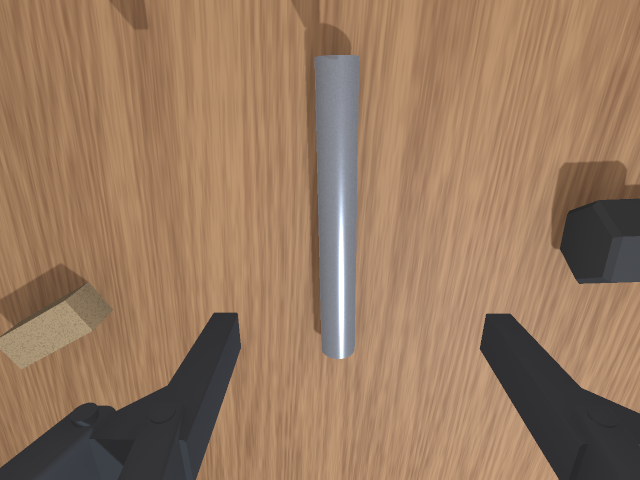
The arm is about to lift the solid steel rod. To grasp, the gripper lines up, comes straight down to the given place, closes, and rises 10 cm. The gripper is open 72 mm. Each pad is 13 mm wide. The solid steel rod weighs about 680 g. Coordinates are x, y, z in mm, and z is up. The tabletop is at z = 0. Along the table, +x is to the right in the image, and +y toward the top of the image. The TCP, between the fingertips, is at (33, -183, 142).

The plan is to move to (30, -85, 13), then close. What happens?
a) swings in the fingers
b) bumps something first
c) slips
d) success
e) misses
e

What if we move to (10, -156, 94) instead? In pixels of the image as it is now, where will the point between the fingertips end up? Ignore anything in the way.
(295, 200)

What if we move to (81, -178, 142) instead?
(527, 319)

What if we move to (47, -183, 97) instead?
(385, 265)

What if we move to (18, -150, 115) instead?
(312, 200)
